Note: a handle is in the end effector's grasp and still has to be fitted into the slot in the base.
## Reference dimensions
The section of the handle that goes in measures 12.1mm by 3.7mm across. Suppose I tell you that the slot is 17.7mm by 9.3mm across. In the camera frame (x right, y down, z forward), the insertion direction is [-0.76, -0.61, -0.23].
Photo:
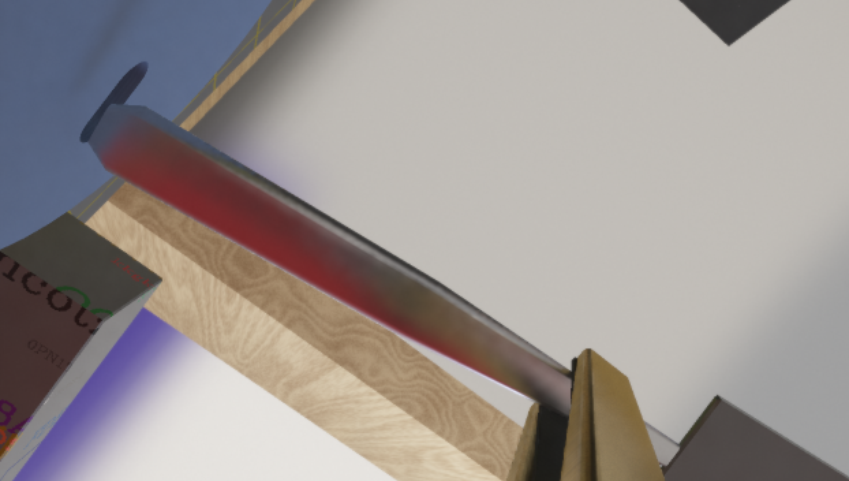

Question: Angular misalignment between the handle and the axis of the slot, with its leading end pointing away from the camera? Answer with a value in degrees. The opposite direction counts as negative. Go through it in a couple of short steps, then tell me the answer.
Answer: If it were straight, the handle would be seen about 75° from end-on
It's seen about 78° from end-on
Its rear end leans 78 - 75 = 3° away from the camera, so its leading end points toward the camera
Answer: -3

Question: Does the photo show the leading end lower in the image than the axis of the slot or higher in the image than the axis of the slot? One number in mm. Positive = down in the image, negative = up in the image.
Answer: 4.1

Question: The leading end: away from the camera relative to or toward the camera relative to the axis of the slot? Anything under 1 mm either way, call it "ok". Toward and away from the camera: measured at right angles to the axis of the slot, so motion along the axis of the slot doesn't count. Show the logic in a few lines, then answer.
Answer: Leading end at [100, 123], slot at [114, 102]
Gap along the axis ≈ 4.8 mm
Pushed straight in, it lands at [72, 103]
Its miss has a component of 31.2 px toward the camera
Scale that way ≈ 2.02 px/mm
Offset = 31.2 / 2.02 = 15.4 mm
Answer: Toward

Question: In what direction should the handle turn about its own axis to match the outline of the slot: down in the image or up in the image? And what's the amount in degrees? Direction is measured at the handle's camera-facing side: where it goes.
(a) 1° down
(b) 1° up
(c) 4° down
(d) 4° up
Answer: d

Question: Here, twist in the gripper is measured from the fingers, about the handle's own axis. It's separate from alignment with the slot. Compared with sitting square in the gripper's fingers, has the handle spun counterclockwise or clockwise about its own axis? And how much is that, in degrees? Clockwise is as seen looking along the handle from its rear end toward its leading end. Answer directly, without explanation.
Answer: Clockwise, 8°

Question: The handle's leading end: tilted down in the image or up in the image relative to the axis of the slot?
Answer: Down

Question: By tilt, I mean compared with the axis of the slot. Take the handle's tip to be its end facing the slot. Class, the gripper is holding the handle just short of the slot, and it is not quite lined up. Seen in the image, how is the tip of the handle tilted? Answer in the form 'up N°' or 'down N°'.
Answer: down 7°

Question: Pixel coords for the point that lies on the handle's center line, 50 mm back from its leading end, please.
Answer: [383, 288]

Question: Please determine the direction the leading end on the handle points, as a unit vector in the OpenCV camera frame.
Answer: [-0.80, -0.51, -0.32]

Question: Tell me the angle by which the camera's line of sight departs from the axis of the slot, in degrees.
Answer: 74°
